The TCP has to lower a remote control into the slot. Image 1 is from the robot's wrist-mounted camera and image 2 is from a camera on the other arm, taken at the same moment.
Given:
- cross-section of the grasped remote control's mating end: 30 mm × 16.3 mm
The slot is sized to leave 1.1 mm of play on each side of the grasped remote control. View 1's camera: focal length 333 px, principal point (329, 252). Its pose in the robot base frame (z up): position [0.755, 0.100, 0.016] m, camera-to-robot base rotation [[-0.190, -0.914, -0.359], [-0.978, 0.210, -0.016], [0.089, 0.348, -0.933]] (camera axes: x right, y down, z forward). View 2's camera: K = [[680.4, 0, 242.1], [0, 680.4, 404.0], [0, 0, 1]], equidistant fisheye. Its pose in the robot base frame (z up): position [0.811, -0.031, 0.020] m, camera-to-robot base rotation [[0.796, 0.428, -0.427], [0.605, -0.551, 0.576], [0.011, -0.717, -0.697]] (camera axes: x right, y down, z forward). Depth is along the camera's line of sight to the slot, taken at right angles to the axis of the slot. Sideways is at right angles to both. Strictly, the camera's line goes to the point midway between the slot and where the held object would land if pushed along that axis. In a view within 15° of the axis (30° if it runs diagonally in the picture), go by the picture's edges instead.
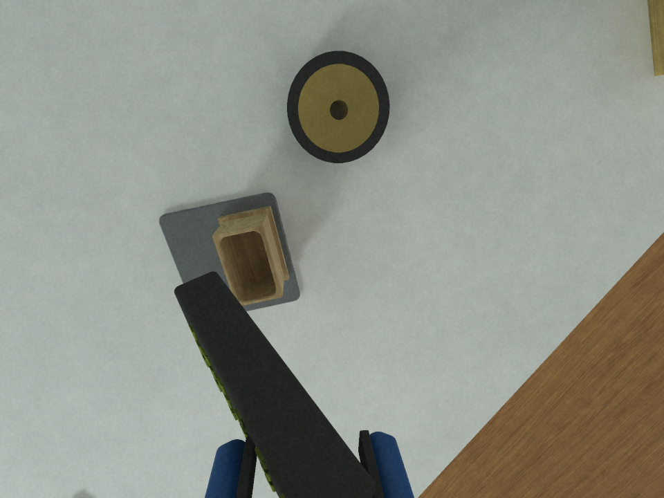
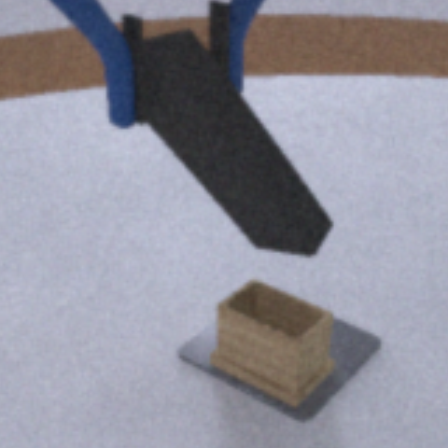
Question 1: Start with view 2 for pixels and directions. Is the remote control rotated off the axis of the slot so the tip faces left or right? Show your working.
Tip at (292, 234)
50 mm back along its center line: (215, 137)
If it were straight, that would be at (300, 102)
The difference has a component of 82.2 px left
At about 3.18 px/mm, that's 82.2 / 3.18 = 25.8 mm
Its rear end leans asin(25.8 / 50) = 31° that way, so its tip points right
Final answer: Right
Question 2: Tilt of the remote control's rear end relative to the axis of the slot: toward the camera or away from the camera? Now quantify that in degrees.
Toward, 16°
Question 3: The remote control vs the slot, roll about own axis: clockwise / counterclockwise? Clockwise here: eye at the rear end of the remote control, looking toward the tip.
Clockwise
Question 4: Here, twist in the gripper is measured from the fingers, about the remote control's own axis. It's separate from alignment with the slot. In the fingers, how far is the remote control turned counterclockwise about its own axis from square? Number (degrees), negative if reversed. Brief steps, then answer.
Across its tip, its midline runs from (281, 252) to (303, 217)
Square in the fingers, that would run from (280, 252) to (305, 217)
So it's rolled about 6° counterclockwise
Final answer: 6
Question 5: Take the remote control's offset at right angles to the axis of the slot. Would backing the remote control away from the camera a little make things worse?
Yes
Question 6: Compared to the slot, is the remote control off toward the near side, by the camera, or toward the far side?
Toward the far side, 14.8 mm.
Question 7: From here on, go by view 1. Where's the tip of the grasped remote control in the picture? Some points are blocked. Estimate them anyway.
(205, 307)
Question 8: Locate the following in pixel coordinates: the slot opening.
(248, 267)
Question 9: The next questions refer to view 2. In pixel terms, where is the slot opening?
(275, 308)
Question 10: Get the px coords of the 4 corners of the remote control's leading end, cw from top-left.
(273, 214), (335, 221), (314, 258), (251, 248)
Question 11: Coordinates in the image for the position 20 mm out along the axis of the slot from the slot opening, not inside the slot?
(277, 261)
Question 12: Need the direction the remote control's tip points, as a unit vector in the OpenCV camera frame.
[0.53, 0.46, 0.72]
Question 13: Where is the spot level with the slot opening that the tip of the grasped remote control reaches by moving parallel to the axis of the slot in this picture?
(289, 286)
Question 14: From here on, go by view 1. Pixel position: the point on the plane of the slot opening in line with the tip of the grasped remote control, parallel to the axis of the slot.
(218, 282)
